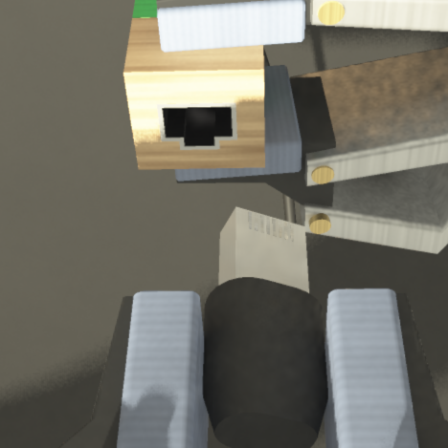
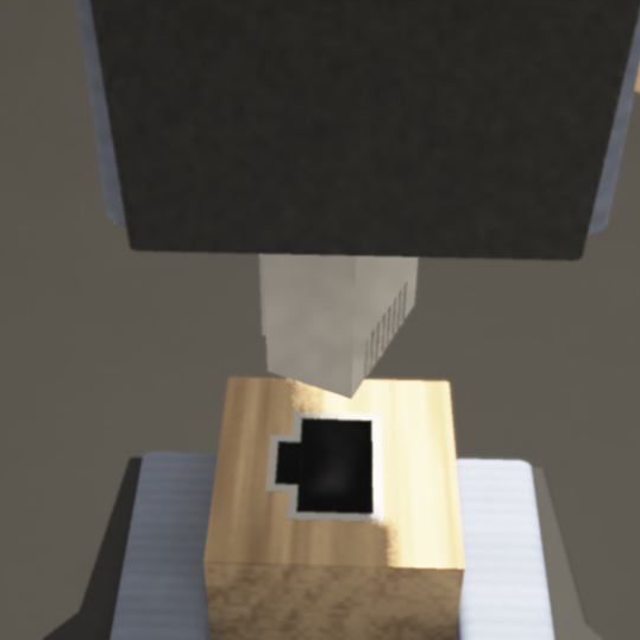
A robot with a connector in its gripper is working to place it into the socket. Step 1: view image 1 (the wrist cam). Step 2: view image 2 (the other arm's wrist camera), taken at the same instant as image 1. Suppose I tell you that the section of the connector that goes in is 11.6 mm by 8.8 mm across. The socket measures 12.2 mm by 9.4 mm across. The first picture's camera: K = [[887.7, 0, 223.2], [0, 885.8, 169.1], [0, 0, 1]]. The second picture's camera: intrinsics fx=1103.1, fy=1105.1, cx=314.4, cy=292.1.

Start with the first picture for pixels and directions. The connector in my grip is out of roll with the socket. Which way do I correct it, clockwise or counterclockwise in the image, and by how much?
Counterclockwise, by 24°.
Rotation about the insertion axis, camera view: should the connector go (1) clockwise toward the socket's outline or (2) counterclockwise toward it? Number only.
2
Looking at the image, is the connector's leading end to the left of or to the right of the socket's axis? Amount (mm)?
Right, 11.1 mm
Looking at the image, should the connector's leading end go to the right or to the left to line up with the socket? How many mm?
Left, 11.1 mm
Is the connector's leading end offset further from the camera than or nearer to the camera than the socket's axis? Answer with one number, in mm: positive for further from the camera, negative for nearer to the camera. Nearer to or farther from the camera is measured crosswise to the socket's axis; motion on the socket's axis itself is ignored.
-0.9
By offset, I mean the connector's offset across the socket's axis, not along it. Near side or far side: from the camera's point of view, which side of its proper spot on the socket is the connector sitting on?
Near side
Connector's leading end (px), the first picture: (262, 228)
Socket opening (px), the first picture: (197, 122)
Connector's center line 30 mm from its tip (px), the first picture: (265, 397)
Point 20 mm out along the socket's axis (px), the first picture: (192, 203)
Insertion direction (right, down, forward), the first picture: [0.02, -0.70, 0.71]
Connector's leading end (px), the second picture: (343, 339)
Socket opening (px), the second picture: (336, 464)
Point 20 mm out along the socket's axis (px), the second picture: (339, 304)
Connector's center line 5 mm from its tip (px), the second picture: (344, 286)
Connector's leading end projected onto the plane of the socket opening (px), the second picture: (337, 558)
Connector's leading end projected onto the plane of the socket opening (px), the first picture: (260, 119)
